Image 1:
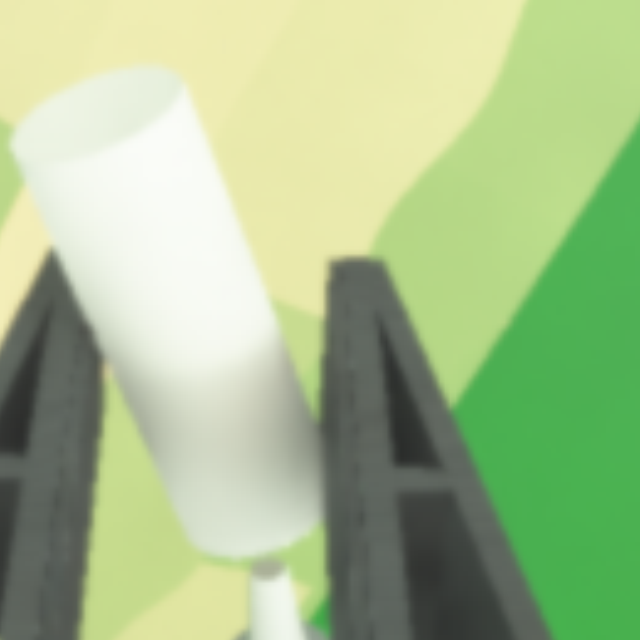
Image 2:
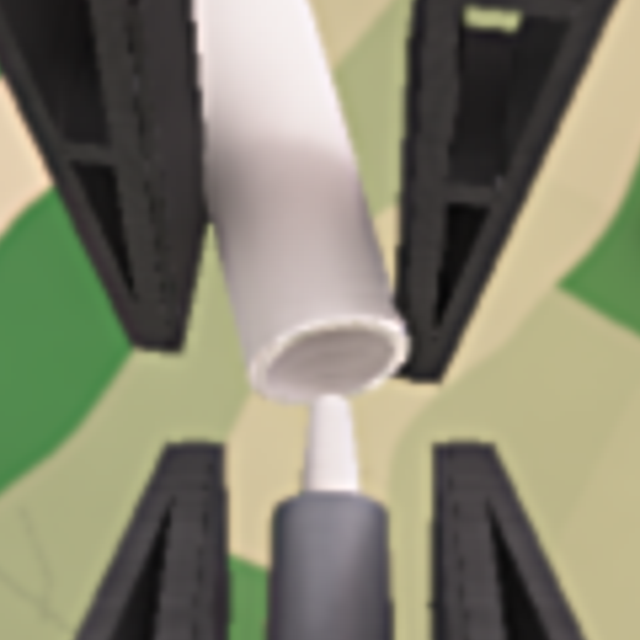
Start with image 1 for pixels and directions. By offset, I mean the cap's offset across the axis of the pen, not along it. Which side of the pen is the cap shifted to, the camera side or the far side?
The far side, 1.9 mm.
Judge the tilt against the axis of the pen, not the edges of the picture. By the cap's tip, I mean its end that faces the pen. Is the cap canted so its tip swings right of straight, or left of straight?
Right
